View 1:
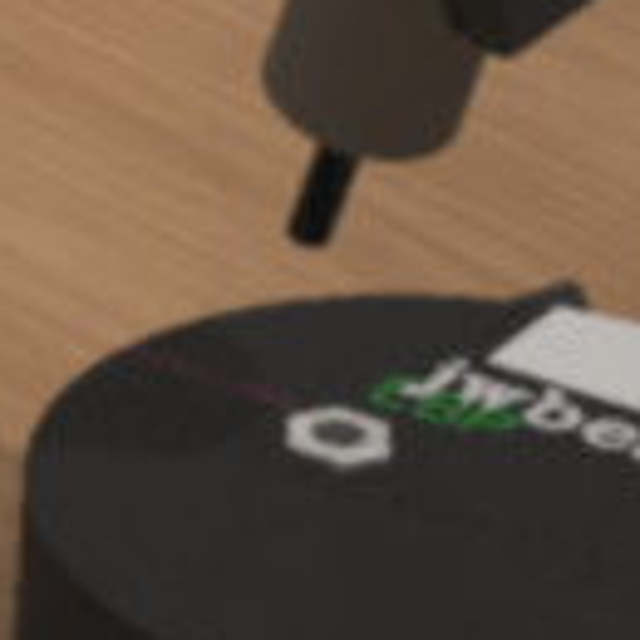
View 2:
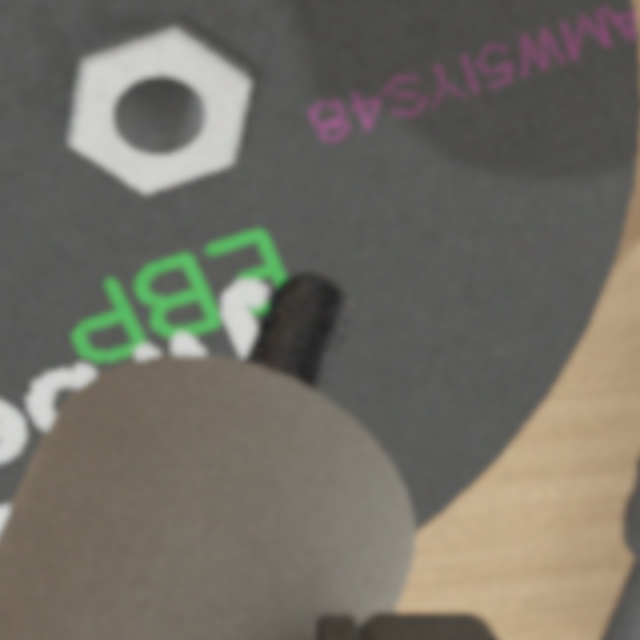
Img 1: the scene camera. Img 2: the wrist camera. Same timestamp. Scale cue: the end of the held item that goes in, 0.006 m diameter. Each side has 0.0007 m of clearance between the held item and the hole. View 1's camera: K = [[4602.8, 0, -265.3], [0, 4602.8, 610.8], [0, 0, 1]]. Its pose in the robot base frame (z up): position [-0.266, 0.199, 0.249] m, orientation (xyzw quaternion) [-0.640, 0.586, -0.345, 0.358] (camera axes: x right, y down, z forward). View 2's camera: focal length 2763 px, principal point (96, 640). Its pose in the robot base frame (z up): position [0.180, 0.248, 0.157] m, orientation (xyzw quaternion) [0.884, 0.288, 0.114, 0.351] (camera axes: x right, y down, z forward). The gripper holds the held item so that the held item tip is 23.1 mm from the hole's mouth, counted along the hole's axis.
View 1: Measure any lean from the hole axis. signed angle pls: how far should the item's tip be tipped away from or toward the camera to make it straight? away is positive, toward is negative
-13°
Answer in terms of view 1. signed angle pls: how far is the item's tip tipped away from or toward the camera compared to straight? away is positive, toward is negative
+13°
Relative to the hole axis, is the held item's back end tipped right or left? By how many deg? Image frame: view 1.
12° right
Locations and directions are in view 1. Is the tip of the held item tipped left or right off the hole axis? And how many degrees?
12° left
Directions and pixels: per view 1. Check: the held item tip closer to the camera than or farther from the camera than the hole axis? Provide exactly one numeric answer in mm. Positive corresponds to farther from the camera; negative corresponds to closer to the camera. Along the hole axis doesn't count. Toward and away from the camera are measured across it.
+8.5
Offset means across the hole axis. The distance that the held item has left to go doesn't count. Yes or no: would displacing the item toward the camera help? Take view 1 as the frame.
Yes
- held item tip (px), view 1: (307, 235)
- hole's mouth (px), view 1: (338, 433)
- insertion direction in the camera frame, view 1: [-0.02, 0.86, 0.51]
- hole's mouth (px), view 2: (159, 116)
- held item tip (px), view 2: (312, 304)
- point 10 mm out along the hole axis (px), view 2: (161, 190)
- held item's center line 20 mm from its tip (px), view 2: (236, 481)
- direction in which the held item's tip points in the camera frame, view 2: [0.30, -0.67, 0.68]
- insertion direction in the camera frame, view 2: [0.00, -0.69, 0.73]
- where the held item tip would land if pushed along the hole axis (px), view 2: (295, 124)
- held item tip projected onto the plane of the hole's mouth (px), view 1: (292, 398)
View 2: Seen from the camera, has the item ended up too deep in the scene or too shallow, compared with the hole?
Too deep
